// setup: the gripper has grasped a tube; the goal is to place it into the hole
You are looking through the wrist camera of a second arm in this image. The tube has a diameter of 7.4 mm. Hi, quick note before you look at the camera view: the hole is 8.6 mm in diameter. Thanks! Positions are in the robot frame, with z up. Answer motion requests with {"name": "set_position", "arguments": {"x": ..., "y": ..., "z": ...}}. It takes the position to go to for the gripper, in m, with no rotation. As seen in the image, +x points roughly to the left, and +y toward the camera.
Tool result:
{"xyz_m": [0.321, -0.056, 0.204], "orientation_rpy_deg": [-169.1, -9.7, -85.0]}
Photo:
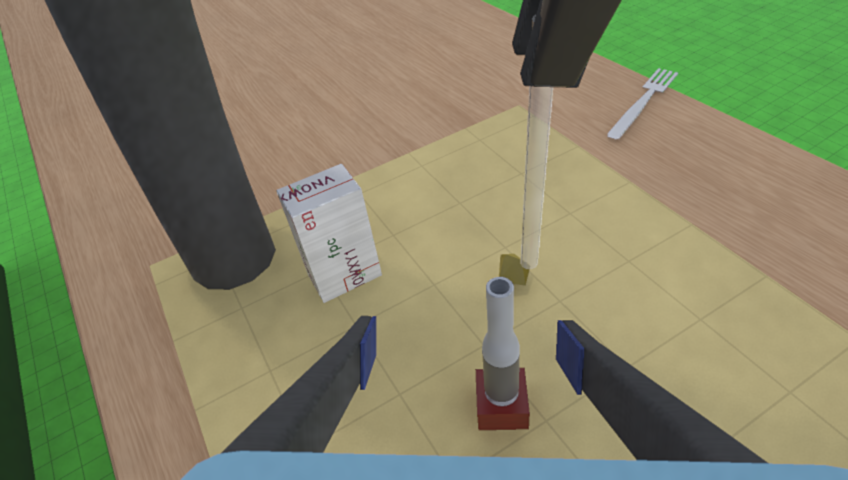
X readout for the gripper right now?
0.321 m

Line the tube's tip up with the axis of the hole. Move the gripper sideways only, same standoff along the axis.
{"name": "set_position", "arguments": {"x": 0.334, "y": -0.048, "z": 0.204}}
